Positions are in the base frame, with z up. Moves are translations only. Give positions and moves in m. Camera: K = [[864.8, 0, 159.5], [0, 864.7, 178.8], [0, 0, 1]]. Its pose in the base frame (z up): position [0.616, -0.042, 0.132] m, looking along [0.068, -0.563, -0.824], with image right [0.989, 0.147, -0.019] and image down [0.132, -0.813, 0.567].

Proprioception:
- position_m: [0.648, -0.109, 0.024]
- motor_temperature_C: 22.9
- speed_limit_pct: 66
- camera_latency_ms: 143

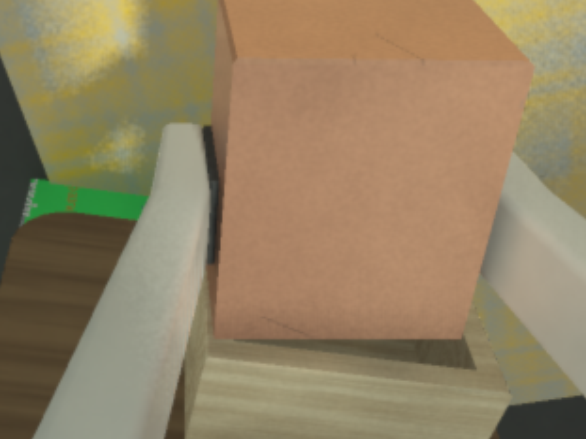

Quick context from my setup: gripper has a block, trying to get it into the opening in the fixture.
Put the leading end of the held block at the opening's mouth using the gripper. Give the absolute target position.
[0.652, -0.112, 0.022]
